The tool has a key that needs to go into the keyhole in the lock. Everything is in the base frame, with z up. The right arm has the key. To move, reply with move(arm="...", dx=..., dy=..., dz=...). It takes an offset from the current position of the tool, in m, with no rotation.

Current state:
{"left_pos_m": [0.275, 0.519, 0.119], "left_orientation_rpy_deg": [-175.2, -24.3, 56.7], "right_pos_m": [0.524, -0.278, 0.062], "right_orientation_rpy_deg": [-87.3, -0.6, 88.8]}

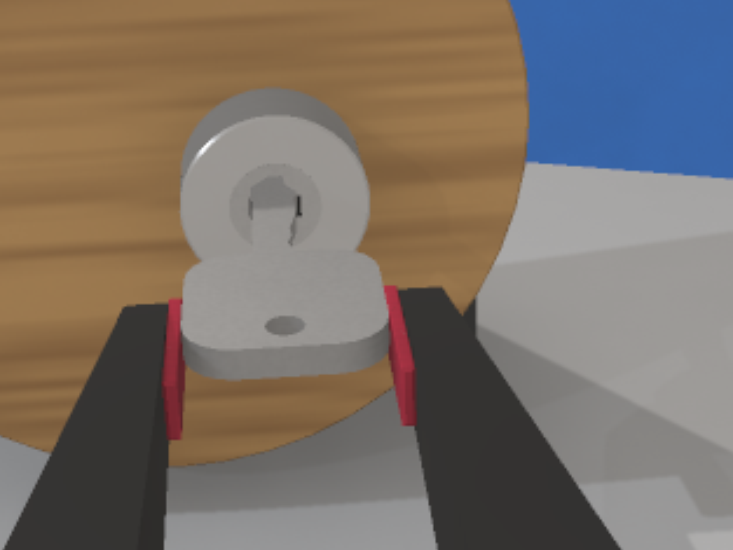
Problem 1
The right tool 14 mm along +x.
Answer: move(arm="right", dx=0.014, dy=0.000, dz=0.000)
